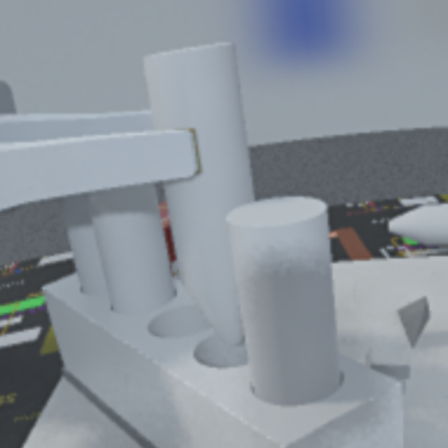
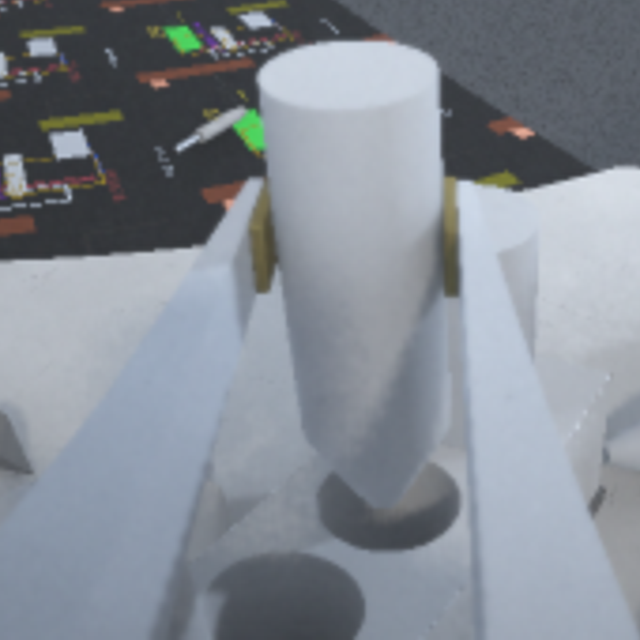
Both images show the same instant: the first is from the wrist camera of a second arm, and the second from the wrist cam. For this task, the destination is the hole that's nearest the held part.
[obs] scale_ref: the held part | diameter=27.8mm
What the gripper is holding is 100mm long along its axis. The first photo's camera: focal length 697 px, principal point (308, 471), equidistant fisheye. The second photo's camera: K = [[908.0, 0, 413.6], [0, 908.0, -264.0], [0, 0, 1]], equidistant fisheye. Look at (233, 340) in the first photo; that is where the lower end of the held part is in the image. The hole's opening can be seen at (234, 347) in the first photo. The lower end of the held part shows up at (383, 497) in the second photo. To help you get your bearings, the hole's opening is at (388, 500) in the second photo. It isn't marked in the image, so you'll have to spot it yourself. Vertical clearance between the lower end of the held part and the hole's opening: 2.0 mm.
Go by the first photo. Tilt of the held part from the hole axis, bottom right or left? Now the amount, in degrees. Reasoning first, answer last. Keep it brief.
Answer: Bottom at (233, 340)
50 mm back along its center line: (211, 202)
If it were straight, that would be at (210, 203)
The difference has a component of 0.7 px right
At about 3.14 px/mm, that's 0.7 / 3.14 = 0.2 mm
Its upper end leans asin(0.2 / 50) = 0° that way
=> 0°
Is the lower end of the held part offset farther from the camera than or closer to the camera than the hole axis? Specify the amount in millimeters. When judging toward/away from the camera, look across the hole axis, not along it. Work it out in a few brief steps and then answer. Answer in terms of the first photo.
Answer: The first photo: bottom at (233, 340), hole at (234, 347)
The second photo: bottom at (383, 497), hole at (388, 500)
Let g be the gap along the axis, d the offset away from the first photo's camera, and s the offset to the right in the first photo
s ≈ -0.2 mm
In the first photo it looks 2.3 mm out along the axis: 0.89 g + 0.45 d = 2.3
In the second photo it looks -1.0 mm across the axis (right is positive): -0.91 d - 0.42 s = -1.0
Solving: g = 2.0 mm, d = 1.2 mm
=> farther, 1.2 mm
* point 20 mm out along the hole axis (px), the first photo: (225, 294)
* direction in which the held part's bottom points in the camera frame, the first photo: [0.09, 0.80, 0.60]
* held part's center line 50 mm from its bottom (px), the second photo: (367, 323)
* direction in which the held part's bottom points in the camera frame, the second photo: [0.04, 1.00, 0.03]
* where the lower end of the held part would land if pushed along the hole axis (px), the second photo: (383, 502)
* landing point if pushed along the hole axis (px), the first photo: (233, 345)
